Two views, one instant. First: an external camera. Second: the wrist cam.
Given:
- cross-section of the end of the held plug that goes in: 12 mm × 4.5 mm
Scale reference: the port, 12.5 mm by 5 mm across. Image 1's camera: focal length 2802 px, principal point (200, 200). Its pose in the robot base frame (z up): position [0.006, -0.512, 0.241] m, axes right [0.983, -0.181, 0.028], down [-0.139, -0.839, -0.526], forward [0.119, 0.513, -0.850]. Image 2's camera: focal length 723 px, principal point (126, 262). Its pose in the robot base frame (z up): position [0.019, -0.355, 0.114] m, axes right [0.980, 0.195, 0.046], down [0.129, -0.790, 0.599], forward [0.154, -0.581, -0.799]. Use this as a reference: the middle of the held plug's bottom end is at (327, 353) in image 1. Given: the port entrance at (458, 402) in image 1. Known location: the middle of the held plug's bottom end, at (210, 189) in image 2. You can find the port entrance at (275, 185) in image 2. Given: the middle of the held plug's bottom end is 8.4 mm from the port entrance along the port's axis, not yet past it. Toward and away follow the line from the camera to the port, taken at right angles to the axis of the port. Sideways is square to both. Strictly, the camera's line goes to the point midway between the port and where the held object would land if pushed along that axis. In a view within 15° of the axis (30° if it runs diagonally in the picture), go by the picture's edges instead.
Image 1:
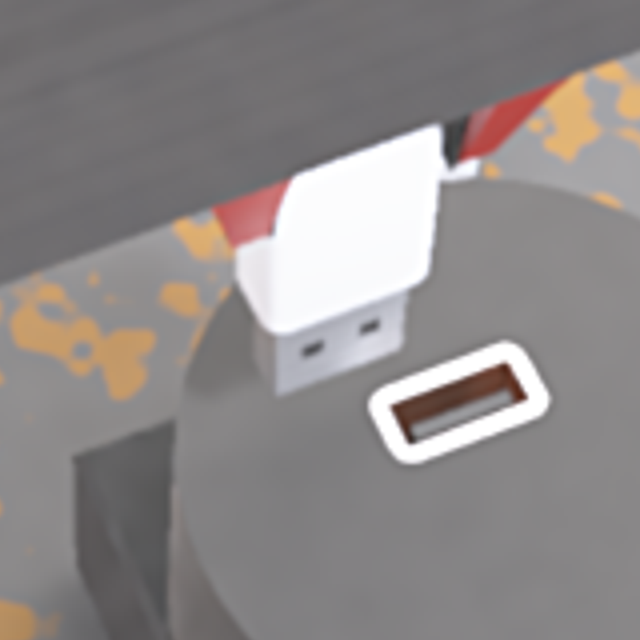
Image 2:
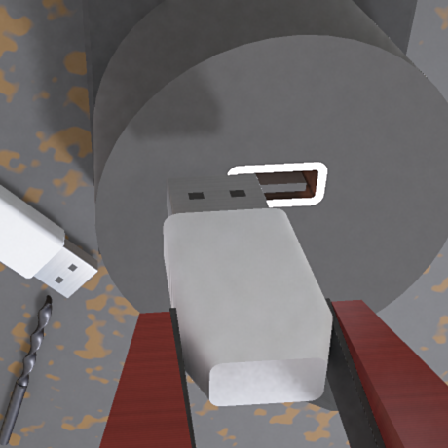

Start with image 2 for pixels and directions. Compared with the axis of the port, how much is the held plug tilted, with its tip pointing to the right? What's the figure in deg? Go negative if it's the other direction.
-1

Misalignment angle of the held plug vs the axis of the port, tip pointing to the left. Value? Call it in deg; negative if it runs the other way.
1

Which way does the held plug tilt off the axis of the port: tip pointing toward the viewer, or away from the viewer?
Away

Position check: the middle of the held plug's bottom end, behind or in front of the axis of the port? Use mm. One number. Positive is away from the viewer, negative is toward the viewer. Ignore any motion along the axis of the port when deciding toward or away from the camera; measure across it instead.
-8
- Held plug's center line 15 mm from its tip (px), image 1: (333, 255)
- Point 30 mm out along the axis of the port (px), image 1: (499, 226)
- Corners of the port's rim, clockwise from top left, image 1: (383, 403), (509, 356), (534, 401), (407, 450)
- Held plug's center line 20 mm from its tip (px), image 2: (234, 272)
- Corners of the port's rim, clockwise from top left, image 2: (235, 173), (319, 169), (315, 198), (233, 202)
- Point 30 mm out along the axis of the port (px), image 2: (330, 319)
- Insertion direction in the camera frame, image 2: [-0.05, -0.60, 0.80]
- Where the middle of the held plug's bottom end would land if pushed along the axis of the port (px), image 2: (202, 159)
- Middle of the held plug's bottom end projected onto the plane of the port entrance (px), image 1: (320, 399)

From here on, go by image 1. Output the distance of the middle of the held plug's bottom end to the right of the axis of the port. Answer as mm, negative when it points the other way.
-12

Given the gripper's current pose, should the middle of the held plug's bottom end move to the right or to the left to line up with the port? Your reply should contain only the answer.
Right
